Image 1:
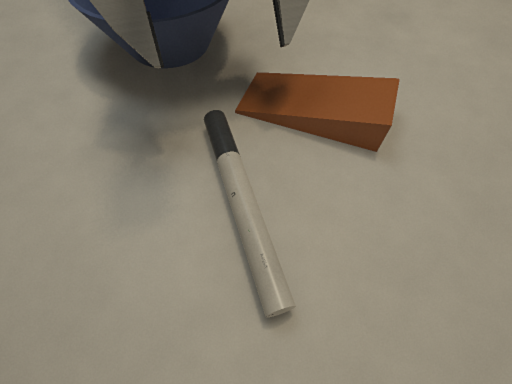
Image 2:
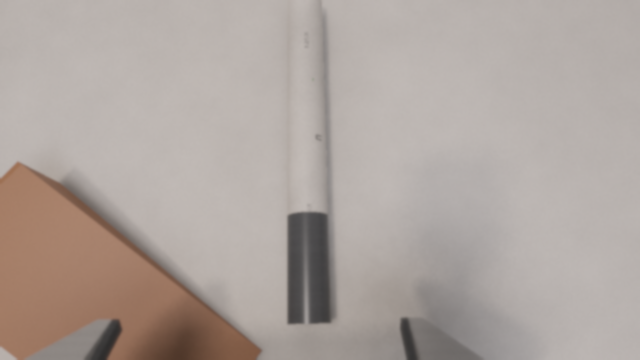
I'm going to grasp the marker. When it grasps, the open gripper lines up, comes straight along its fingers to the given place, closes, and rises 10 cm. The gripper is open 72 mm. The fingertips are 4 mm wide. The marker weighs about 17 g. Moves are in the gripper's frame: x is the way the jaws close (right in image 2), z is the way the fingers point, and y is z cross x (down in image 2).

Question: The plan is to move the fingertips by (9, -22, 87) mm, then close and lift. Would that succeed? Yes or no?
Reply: Yes

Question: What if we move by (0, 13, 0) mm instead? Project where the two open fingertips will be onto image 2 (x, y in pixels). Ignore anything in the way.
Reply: (132, 359) and (396, 357)

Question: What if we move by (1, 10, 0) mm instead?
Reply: (134, 350) and (401, 348)

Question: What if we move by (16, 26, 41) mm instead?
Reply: (224, 290) and (419, 289)
